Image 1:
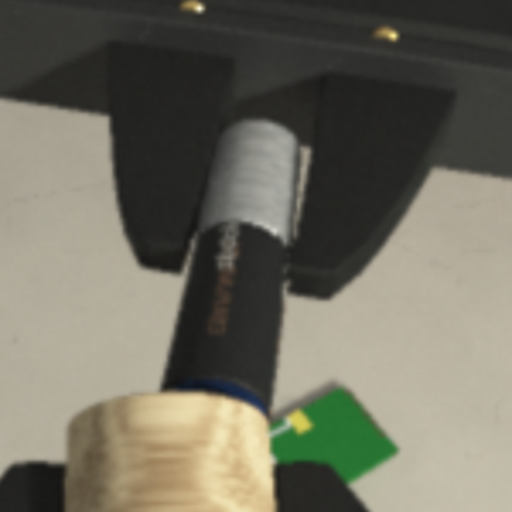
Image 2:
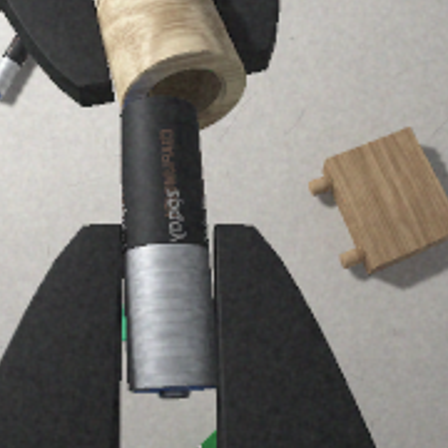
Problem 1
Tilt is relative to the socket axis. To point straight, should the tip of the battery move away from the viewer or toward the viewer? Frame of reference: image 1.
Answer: away
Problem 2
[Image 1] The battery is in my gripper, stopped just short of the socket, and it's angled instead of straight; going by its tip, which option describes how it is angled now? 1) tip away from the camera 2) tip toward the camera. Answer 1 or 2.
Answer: 2
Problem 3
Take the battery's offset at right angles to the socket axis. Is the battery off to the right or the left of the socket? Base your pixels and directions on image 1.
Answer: It's off to the right.
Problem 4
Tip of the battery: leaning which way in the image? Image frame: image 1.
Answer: Left
